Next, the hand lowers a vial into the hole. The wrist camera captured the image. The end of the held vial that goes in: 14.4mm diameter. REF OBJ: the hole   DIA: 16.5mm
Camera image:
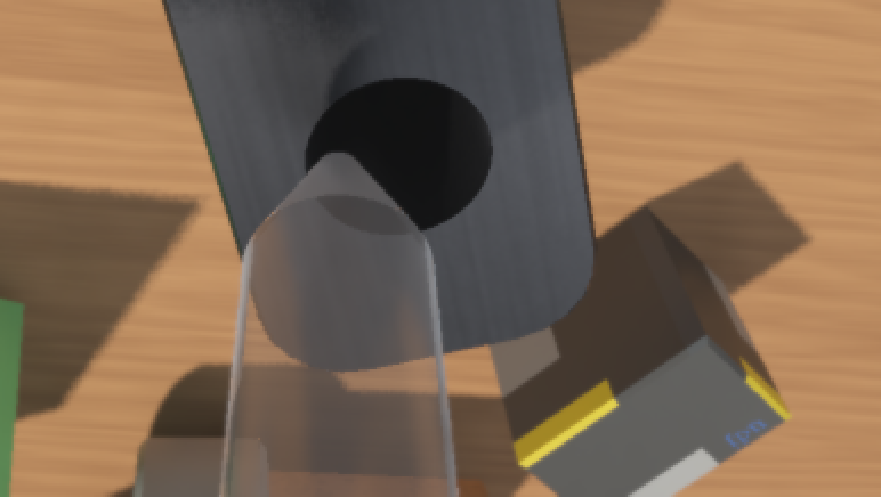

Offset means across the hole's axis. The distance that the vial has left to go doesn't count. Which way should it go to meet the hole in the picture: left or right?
Right
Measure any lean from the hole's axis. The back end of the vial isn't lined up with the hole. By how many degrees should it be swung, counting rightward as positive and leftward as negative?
+4°
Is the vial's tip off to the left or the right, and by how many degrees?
The right, 4°
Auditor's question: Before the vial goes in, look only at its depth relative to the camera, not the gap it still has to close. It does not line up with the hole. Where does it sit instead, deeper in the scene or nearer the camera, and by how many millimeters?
Nearer the camera, 2.5 mm
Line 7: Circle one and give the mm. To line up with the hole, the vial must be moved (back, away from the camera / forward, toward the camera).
Back, away from the camera, 2.5 mm
